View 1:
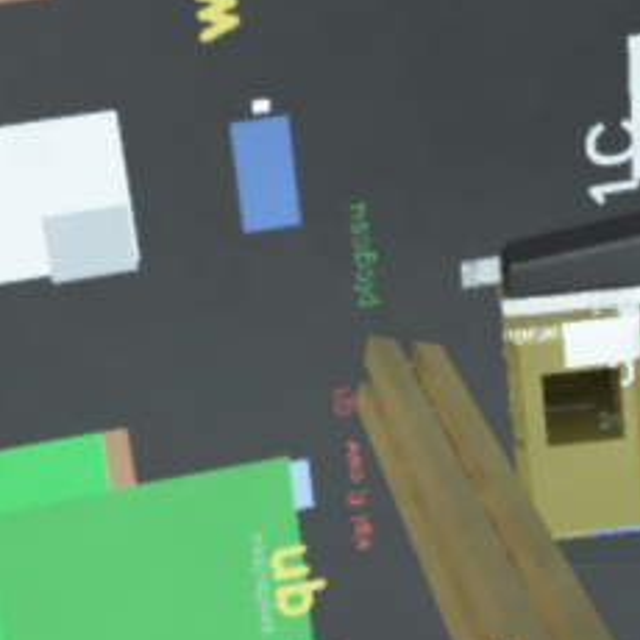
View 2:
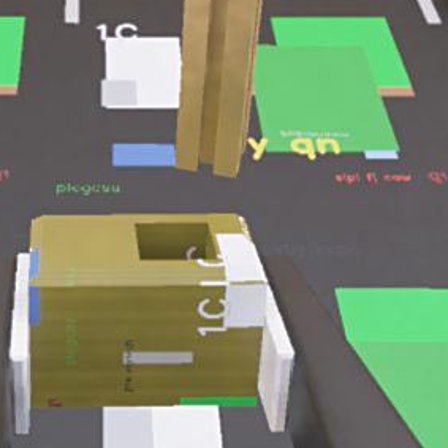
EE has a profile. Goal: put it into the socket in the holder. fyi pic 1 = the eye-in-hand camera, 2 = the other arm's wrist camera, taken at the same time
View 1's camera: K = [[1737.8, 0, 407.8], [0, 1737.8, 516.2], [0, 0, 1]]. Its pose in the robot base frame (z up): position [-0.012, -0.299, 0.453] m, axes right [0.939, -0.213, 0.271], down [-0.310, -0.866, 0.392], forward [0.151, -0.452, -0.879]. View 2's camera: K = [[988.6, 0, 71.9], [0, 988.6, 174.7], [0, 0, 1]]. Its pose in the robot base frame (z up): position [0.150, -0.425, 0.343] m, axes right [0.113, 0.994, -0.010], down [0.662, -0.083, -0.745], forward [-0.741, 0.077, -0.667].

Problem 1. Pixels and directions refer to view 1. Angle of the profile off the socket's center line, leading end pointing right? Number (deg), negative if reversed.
-10
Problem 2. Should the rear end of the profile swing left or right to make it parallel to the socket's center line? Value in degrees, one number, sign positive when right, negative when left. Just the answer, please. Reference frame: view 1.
-10
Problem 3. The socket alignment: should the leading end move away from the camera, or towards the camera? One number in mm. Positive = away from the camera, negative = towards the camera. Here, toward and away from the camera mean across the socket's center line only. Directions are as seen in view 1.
8
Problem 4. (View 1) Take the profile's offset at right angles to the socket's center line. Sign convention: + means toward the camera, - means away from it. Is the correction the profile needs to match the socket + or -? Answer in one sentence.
The correction is -.
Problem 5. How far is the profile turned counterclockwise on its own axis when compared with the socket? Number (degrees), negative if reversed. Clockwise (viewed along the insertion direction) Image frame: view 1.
-18
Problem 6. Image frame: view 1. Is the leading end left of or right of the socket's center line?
Left
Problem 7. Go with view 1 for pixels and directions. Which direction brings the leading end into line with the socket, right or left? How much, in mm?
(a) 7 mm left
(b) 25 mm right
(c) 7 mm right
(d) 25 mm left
b
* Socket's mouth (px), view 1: (583, 407)
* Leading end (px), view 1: (398, 374)
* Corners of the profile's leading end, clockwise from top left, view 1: (369, 335), (440, 345), (426, 413), (355, 404)
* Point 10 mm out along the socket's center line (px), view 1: (589, 435)
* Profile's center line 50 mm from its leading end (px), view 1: (473, 527)
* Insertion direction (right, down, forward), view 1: [0.01, -0.43, 0.90]
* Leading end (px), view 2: (210, 155)
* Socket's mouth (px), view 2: (174, 240)
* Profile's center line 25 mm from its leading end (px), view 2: (222, 19)
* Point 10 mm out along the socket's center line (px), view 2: (177, 177)
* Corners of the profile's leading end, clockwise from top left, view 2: (187, 134), (246, 144), (235, 178), (174, 167)
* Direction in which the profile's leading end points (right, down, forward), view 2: [0.01, 0.81, 0.59]
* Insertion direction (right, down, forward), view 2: [0.00, 0.90, 0.43]
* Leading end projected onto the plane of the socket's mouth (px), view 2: (210, 166)
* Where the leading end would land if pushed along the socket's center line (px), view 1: (398, 369)
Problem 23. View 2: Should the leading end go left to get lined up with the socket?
Yes
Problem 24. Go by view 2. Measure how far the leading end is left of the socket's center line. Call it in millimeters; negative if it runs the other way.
-5
